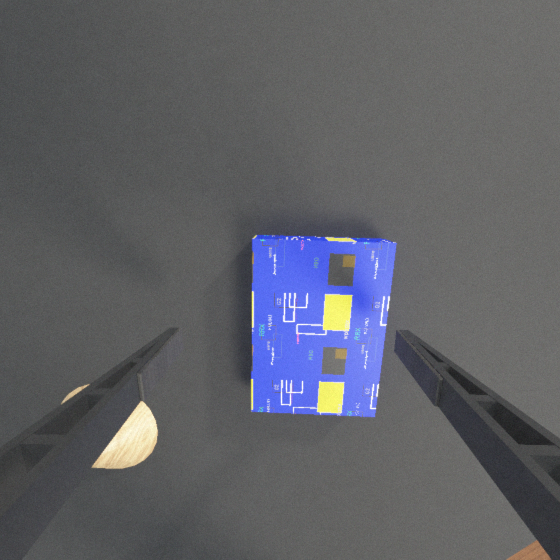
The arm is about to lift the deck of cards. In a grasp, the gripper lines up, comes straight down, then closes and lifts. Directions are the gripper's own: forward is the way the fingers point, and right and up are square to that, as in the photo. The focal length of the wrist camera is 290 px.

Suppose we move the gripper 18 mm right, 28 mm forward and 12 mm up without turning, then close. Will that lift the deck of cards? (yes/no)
yes
